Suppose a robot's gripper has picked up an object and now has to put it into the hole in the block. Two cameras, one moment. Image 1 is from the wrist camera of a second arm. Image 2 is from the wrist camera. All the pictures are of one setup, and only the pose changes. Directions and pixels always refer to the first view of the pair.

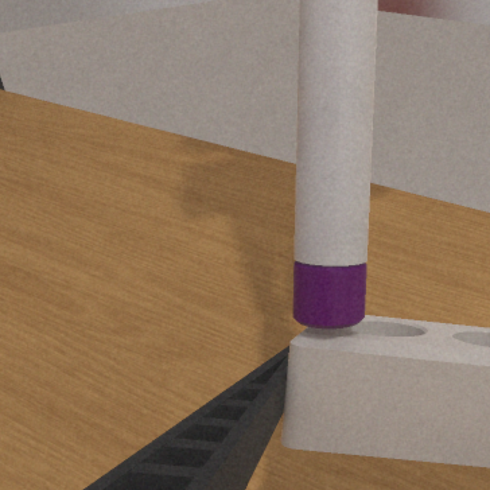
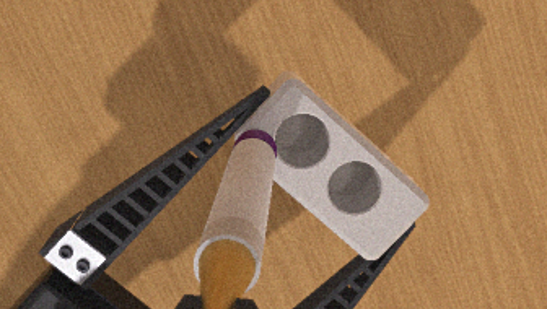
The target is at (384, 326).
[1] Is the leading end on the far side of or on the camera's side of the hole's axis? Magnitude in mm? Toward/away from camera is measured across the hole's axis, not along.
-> Camera's side, 11 mm
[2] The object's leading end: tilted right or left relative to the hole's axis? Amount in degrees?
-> Right, 3°
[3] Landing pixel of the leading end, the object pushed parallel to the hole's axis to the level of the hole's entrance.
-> (327, 332)

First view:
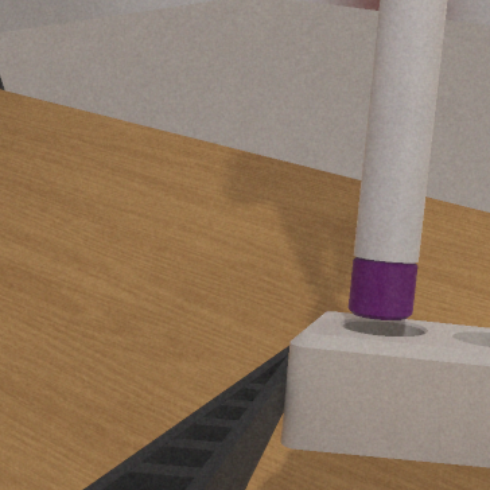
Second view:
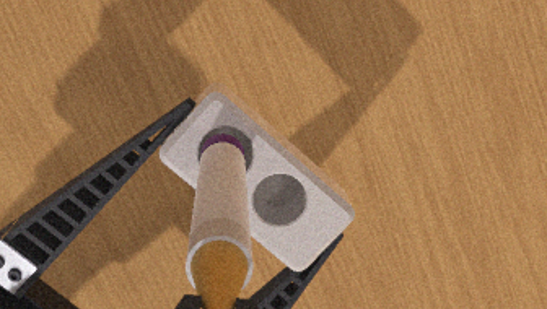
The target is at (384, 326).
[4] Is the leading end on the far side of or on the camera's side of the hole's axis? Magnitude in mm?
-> 0 mm
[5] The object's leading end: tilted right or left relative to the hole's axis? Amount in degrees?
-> 0°
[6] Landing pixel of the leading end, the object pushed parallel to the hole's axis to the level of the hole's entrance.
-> (378, 326)

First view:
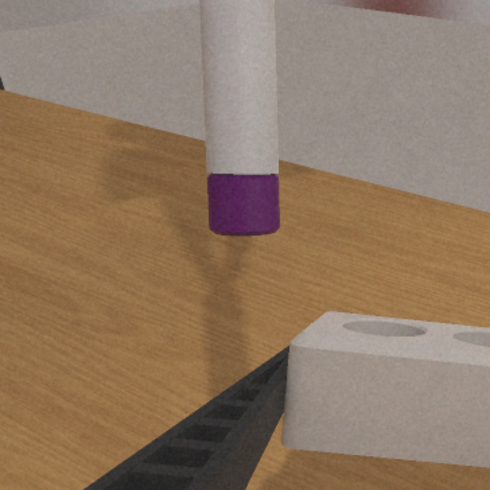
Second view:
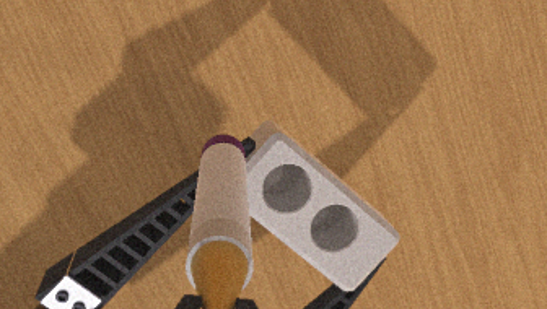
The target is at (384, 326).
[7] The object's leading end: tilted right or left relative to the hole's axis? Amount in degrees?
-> Right, 6°
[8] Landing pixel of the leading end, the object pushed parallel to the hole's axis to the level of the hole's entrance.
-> (238, 314)
